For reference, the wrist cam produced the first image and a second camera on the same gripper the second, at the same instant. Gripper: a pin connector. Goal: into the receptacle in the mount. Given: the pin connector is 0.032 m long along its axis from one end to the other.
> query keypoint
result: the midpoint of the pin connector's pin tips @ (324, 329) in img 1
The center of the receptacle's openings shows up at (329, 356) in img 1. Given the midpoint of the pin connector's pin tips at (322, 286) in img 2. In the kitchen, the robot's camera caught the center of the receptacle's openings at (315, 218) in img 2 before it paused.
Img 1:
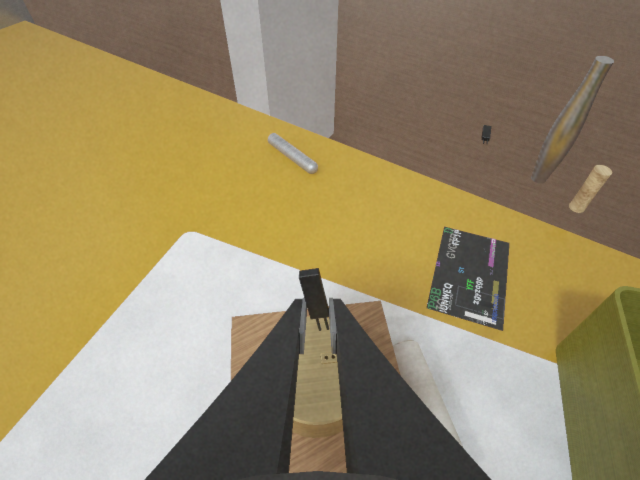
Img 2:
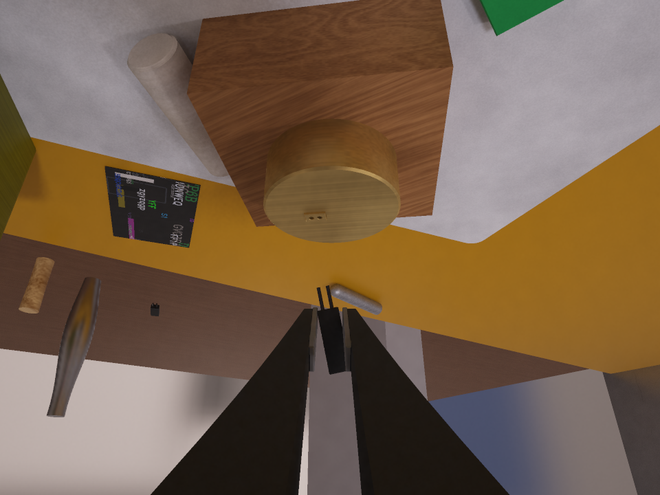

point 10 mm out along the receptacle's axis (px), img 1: (330, 348)
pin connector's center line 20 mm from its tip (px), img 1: (314, 294)
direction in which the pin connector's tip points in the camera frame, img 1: [0.20, 0.82, 0.53]
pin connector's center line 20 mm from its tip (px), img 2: (333, 339)
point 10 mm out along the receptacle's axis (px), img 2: (315, 239)
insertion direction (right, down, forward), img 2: [0.00, -0.88, 0.47]
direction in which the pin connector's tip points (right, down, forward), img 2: [-0.20, -0.96, 0.19]
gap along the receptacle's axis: 31.2 mm
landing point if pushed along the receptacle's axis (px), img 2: (323, 216)
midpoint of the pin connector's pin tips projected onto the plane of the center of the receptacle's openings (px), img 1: (323, 359)

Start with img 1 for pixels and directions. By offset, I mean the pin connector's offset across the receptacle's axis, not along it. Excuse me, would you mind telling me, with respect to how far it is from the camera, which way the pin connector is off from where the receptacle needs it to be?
Too near the camera

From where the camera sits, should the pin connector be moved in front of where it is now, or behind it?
behind

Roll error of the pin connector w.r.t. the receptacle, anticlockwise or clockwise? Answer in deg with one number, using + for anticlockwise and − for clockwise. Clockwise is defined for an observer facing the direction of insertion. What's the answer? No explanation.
-7

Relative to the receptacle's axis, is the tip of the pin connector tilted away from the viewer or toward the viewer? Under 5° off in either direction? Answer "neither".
toward

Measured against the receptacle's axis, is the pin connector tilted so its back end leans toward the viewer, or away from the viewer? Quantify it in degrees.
away, 17°

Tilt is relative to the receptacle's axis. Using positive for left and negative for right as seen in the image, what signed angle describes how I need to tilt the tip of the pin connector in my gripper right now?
12°
